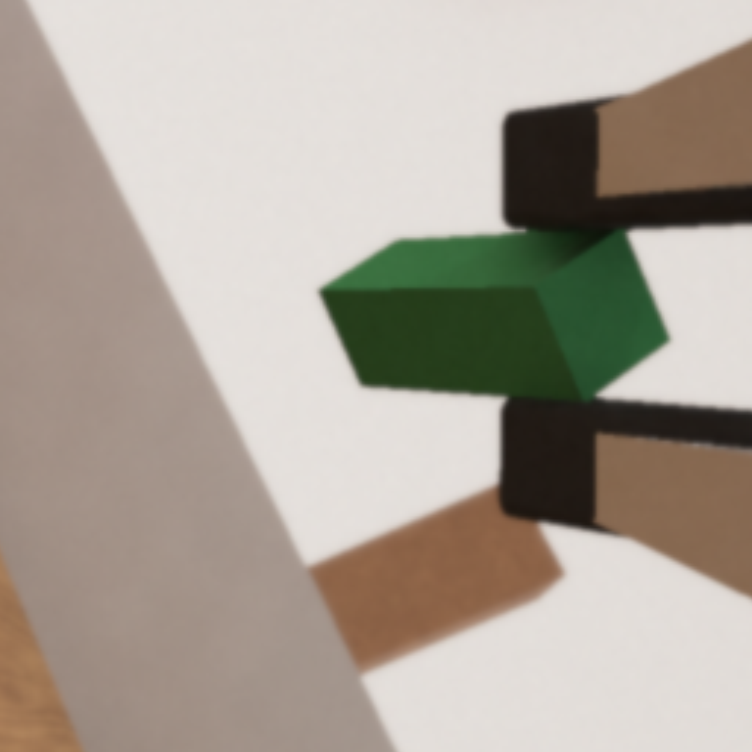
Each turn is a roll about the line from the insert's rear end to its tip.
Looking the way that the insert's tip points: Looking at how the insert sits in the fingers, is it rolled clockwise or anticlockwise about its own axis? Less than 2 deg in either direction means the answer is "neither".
Anticlockwise
